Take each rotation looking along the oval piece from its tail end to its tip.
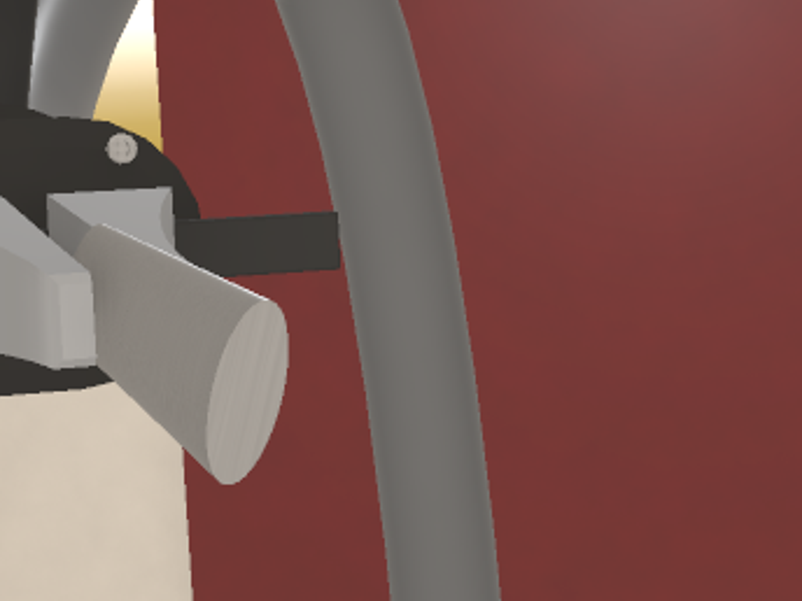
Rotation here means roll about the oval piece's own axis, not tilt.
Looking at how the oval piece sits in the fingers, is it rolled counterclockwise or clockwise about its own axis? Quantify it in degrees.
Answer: 17° counterclockwise
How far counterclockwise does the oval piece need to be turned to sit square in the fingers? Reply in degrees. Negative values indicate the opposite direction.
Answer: -17
